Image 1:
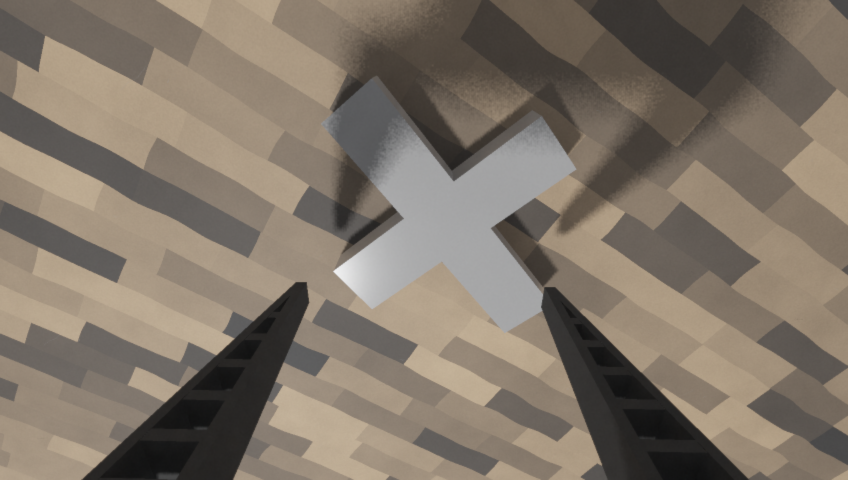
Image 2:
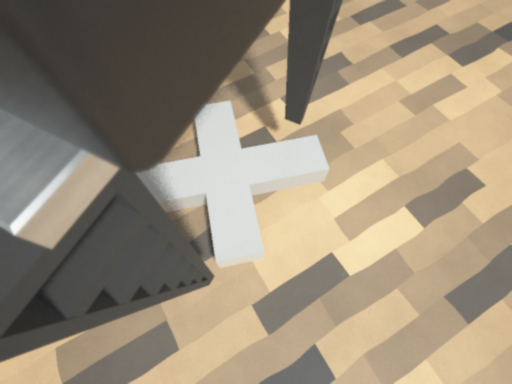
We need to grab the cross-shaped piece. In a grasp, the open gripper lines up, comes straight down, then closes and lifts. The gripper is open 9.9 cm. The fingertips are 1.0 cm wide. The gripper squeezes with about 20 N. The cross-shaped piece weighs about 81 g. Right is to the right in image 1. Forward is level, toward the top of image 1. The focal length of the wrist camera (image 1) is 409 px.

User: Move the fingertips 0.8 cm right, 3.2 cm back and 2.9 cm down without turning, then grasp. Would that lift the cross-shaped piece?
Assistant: No
